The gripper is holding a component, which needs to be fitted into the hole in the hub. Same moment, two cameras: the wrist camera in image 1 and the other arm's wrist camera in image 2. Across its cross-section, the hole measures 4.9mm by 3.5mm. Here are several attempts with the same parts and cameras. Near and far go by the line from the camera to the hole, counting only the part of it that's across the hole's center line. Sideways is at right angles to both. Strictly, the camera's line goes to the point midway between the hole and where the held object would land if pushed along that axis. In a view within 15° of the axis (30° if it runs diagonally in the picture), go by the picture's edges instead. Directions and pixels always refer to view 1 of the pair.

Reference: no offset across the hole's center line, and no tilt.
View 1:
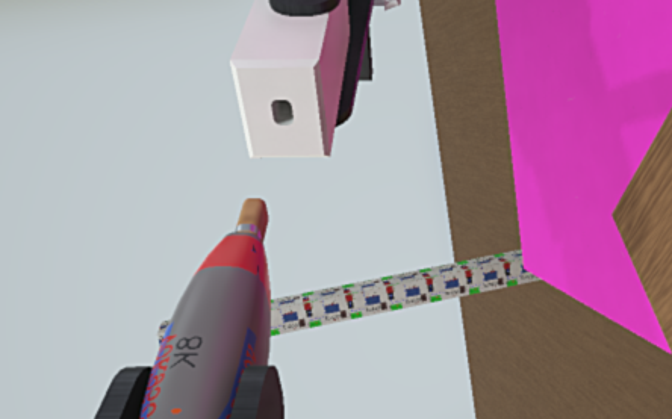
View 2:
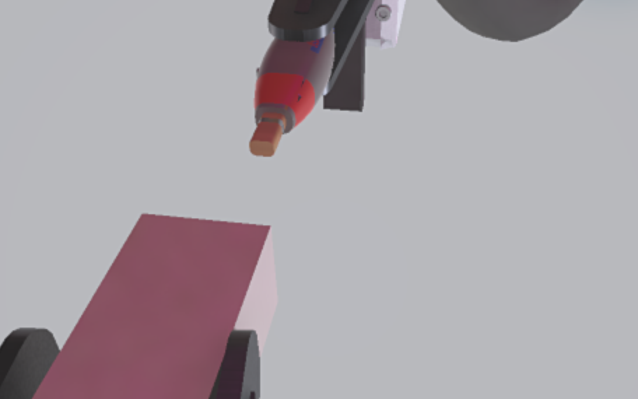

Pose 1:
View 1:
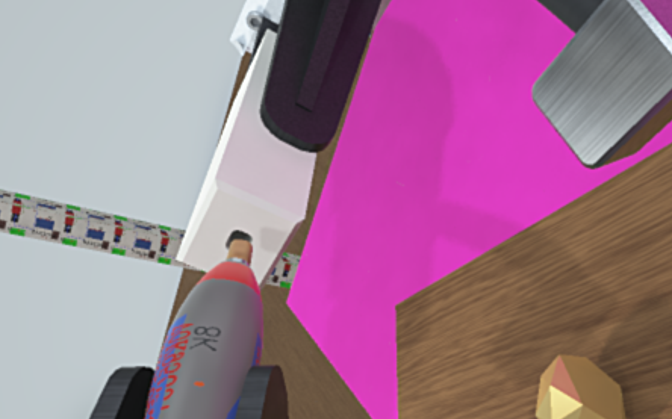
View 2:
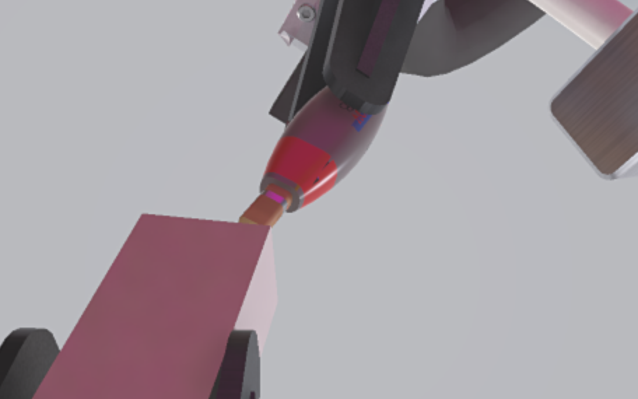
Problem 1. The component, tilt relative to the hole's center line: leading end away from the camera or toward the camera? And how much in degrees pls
14.1° away
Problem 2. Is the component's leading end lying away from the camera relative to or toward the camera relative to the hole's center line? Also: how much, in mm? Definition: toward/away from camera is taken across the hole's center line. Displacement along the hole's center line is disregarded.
3.6 mm toward
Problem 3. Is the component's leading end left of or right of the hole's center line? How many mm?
0.7 mm right
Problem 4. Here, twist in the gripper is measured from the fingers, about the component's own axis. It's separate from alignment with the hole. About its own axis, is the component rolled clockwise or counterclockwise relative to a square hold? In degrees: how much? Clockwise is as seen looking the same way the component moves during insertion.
14.8° clockwise
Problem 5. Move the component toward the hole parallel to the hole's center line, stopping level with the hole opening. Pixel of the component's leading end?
(248, 227)
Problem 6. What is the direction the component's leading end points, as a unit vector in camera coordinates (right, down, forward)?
[-0.10, -0.52, 0.85]
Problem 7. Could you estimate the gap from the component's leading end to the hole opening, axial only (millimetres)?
6.4
